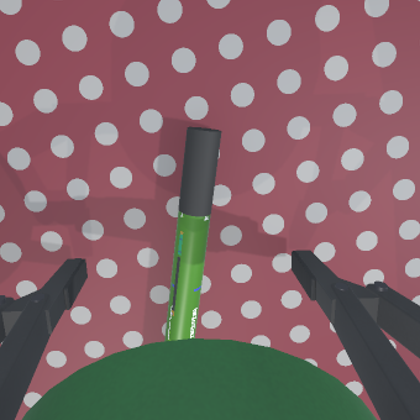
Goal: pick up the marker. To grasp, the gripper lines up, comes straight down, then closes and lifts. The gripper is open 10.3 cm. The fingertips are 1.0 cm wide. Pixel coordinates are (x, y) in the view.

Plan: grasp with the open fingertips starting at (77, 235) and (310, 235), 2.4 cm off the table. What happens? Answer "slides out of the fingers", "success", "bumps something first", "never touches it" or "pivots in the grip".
never touches it
